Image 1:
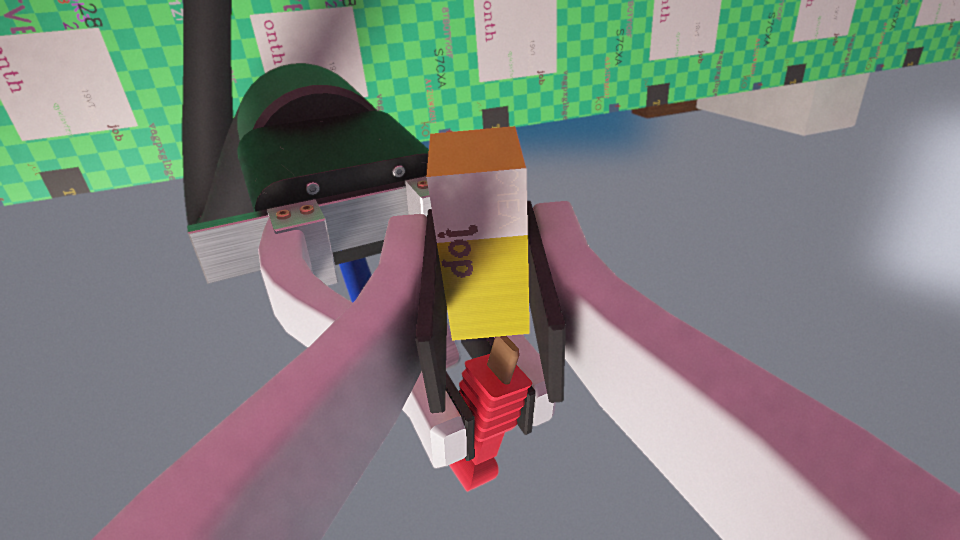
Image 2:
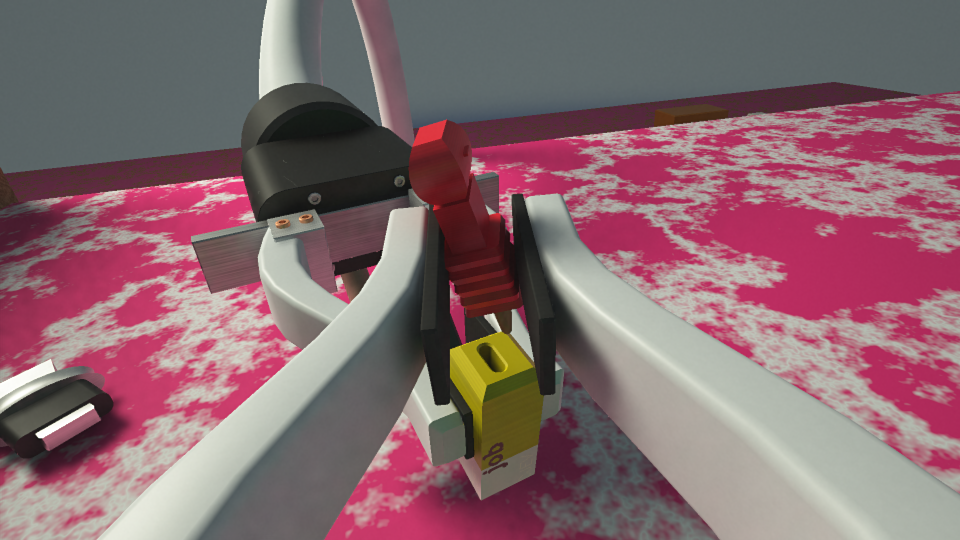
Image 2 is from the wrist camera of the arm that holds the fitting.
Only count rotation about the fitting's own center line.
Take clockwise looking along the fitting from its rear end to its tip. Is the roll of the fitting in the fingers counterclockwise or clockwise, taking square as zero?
Clockwise

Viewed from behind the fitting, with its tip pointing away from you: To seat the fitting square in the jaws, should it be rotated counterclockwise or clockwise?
Counterclockwise
